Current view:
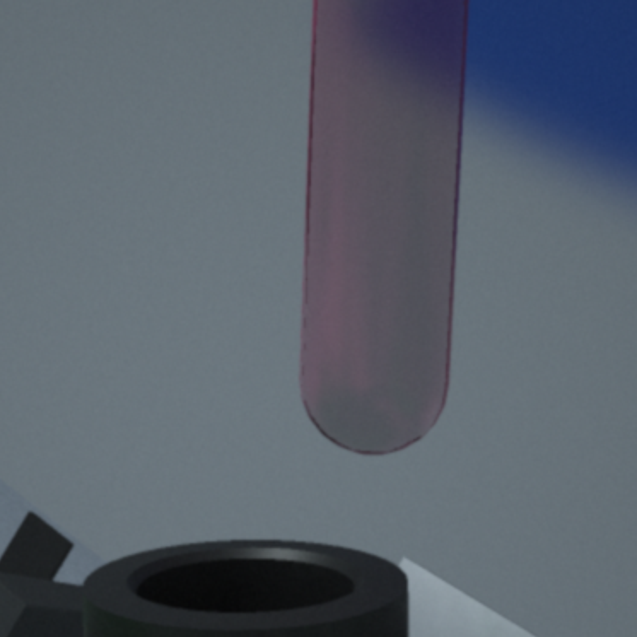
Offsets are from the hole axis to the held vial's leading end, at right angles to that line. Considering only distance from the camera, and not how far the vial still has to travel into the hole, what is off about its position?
It is too far from the camera
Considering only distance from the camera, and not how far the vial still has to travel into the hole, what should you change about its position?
Move it closer to the camera
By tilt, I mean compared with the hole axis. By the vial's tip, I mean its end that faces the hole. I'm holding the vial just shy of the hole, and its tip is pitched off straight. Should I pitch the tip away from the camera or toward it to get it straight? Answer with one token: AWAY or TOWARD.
TOWARD
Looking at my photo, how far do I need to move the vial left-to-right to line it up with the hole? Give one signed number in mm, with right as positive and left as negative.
-17.8 mm
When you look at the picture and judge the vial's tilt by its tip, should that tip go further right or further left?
The tip should go further right.
